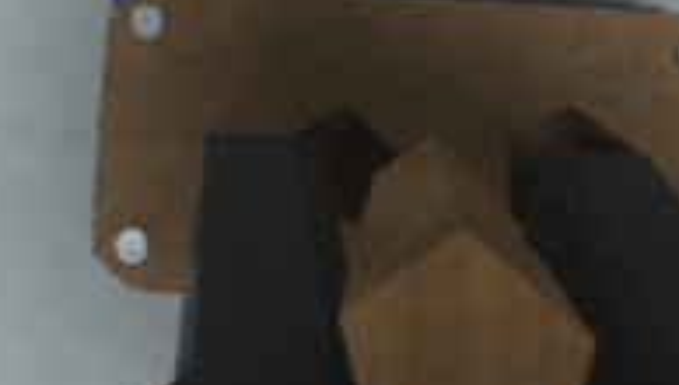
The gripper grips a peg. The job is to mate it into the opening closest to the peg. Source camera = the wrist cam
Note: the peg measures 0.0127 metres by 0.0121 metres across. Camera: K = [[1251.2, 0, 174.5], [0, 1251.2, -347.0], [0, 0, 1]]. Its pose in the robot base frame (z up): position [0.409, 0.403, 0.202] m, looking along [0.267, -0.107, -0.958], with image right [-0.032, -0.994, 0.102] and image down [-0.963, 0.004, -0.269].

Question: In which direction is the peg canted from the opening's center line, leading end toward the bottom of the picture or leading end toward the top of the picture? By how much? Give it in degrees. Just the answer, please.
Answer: down, 1.9°
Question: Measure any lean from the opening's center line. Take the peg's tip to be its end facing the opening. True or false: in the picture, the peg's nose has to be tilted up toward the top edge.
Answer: True
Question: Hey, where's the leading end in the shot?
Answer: (431, 200)
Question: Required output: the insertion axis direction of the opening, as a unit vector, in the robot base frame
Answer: [-0.01, -0.11, -0.99]
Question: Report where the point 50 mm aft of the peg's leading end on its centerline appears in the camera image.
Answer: (445, 273)
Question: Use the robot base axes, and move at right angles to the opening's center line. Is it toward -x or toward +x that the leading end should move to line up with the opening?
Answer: +x
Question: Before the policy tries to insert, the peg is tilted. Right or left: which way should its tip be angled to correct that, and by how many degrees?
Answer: Left, 9.4 degrees
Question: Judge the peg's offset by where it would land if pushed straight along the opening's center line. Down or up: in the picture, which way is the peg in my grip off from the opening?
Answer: down
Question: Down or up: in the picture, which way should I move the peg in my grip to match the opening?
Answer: up
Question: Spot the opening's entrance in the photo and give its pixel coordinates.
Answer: (341, 167)
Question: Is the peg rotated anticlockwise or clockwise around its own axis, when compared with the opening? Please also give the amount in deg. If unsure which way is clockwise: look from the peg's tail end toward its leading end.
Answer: 0.0°
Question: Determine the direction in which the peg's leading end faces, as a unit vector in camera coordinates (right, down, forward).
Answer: [0.17, 0.30, 0.94]
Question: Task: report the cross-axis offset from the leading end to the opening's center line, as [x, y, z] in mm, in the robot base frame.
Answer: [1.0, 7.0, -0.8]
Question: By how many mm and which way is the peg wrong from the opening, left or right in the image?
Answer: 7 mm right
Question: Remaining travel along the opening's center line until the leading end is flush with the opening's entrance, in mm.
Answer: Can't tell exactly when looking along the axis: roughly 22 to 41 mm. A look from the side would settle it.
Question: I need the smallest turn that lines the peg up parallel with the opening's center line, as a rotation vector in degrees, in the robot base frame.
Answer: [9, -2, 0]
